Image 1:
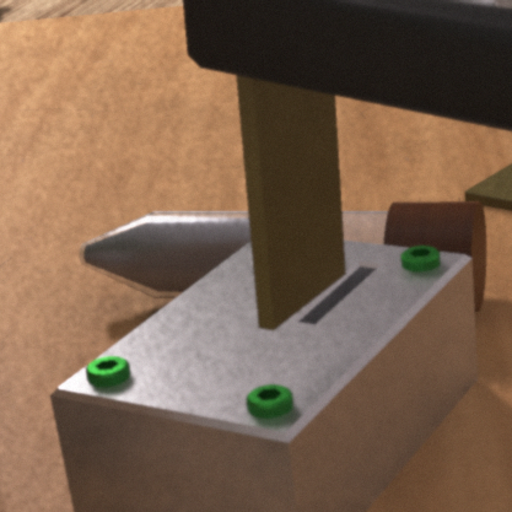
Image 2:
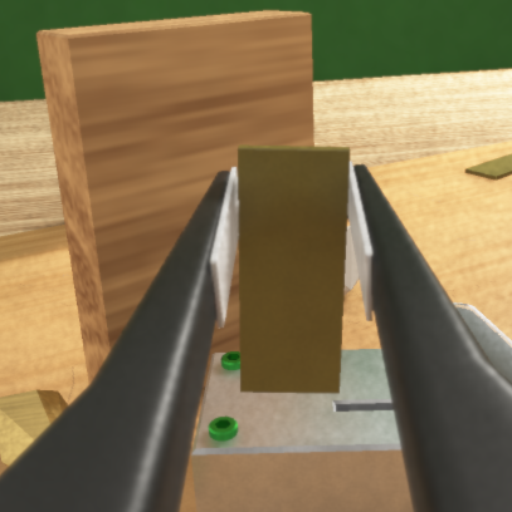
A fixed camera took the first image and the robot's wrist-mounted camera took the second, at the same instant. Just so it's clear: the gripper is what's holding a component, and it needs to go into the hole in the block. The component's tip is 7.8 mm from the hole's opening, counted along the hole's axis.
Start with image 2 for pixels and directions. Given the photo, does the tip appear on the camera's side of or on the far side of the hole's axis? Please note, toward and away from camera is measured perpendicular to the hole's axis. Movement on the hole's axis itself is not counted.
Camera's side
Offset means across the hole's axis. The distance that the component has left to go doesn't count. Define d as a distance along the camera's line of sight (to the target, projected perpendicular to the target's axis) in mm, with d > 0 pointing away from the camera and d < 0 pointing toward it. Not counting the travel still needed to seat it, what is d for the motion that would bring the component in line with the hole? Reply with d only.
6.6
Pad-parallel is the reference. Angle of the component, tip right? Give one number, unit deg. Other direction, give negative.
-4
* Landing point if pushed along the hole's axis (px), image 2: (291, 424)
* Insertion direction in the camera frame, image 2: [0.03, 0.94, 0.33]
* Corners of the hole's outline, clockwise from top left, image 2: (335, 401), (430, 399), (432, 407), (336, 409)
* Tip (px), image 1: (304, 301)
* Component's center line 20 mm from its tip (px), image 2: (291, 296)
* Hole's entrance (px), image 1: (337, 291)
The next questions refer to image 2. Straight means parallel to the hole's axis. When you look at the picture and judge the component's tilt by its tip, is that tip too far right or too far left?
The tip is too far left.
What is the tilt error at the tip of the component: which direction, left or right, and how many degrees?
Left, 3°
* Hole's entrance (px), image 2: (383, 404)
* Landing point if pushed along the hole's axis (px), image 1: (310, 356)
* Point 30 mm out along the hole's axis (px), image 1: (317, 81)
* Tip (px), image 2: (290, 390)
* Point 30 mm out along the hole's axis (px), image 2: (385, 268)
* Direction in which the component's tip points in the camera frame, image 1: [0.07, 0.90, 0.43]
